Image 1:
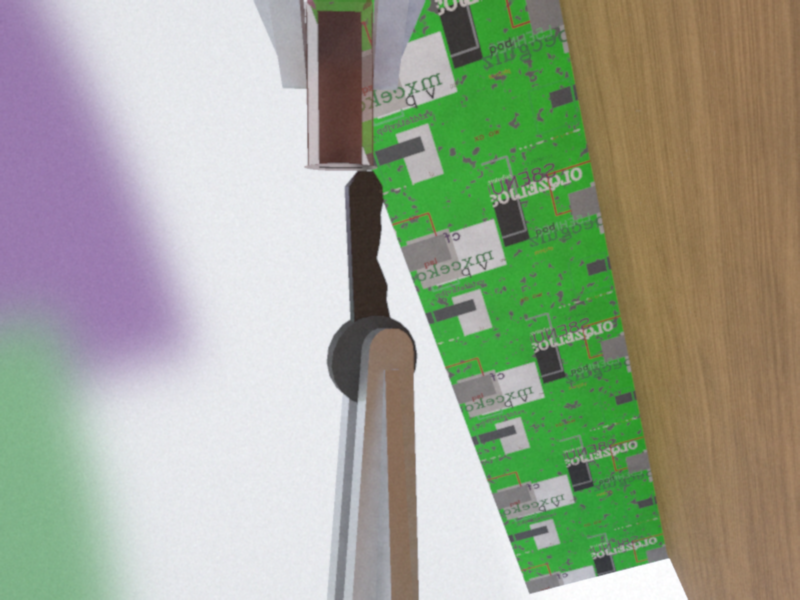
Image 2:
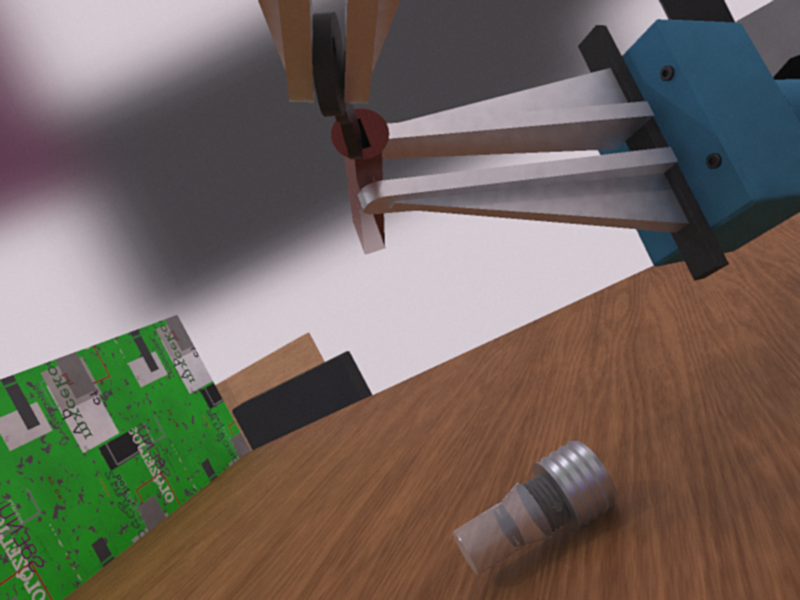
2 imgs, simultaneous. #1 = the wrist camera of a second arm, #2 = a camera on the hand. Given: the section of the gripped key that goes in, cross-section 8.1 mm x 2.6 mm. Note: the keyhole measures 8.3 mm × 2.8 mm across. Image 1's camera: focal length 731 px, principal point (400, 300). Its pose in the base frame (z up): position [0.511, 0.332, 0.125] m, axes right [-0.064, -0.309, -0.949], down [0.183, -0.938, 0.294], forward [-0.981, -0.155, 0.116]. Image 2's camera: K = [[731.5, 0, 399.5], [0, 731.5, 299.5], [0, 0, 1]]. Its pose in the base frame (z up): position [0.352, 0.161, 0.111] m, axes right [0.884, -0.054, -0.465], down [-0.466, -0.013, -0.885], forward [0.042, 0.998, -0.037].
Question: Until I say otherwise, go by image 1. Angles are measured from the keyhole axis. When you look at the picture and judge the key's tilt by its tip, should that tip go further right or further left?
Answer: The tip should go further right.

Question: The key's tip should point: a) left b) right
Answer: b

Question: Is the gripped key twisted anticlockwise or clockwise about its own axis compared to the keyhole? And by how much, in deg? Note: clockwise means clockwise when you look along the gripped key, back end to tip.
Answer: Clockwise, 17°

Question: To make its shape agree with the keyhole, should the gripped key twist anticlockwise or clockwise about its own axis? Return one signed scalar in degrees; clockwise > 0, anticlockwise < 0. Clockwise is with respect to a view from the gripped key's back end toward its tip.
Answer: -17

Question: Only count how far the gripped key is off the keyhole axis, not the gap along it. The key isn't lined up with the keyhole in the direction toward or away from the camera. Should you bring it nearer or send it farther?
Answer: Nearer

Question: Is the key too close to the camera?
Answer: No.

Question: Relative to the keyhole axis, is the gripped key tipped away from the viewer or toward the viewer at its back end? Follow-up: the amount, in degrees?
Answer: Away, 6°
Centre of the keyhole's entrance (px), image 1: (340, 167)
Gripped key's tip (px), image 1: (365, 170)
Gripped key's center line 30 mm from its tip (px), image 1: (371, 320)
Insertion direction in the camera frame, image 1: [0.00, -1.00, -0.08]
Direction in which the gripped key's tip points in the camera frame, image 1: [-0.03, -0.98, -0.18]
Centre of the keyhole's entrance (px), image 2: (360, 134)
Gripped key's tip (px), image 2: (357, 152)
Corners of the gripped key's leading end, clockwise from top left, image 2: (351, 148), (362, 147), (362, 157), (351, 157)
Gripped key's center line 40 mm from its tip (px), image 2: (327, 59)
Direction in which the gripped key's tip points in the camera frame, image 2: [0.08, 0.24, 0.97]
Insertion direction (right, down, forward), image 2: [-0.01, 0.30, 0.95]
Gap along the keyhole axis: 0.3 mm
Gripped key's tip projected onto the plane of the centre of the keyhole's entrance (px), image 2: (357, 153)
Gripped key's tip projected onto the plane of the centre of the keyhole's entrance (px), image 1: (365, 168)
